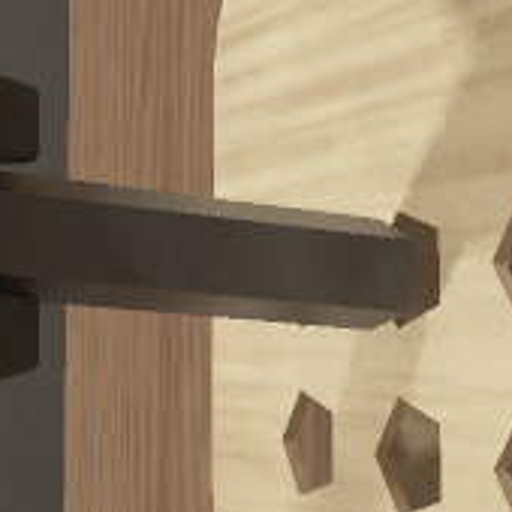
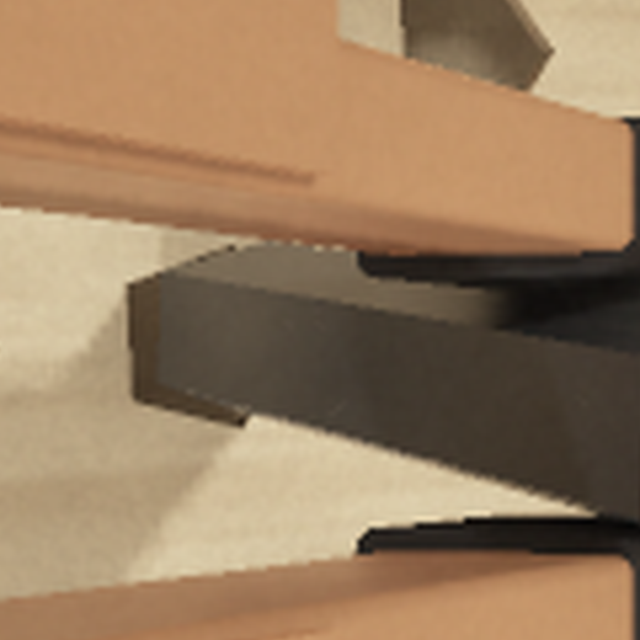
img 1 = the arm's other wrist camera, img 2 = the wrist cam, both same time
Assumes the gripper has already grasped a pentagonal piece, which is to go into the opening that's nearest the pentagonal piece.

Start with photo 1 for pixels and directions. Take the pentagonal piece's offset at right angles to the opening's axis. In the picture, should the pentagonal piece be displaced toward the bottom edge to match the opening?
No
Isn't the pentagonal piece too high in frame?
No
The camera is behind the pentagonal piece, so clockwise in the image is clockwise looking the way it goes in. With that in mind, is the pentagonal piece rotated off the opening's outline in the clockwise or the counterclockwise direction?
It's rotated off in the clockwise direction.
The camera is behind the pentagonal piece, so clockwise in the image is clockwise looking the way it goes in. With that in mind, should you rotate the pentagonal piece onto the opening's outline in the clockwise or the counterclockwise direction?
Rotate it in the counterclockwise direction.
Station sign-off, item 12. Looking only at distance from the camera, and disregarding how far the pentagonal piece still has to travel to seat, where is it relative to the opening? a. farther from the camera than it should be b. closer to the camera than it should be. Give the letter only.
a
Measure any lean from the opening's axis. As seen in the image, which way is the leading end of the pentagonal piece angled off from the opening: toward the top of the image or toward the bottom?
bottom
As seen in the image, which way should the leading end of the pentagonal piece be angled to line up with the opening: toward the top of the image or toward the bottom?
top
